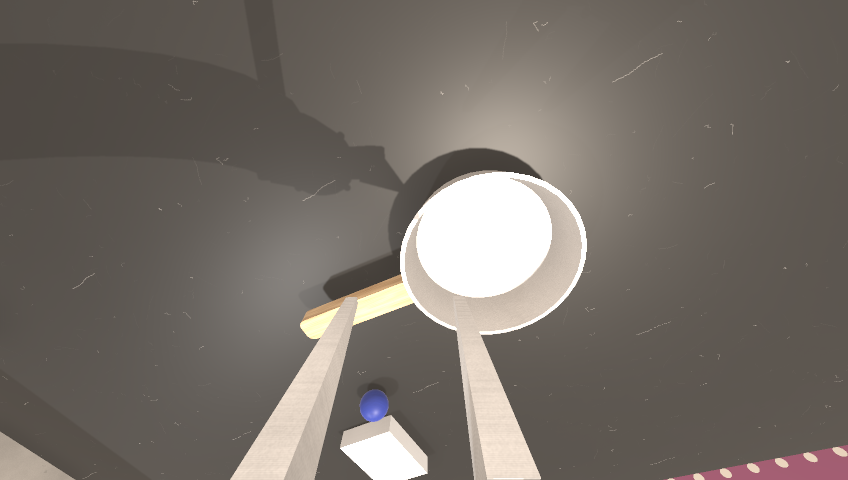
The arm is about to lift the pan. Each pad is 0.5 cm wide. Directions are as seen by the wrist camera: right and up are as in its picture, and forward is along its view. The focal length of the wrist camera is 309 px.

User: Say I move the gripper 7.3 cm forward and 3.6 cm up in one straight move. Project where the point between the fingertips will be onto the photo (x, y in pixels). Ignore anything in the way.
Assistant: (411, 233)

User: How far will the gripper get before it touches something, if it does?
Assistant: All the way
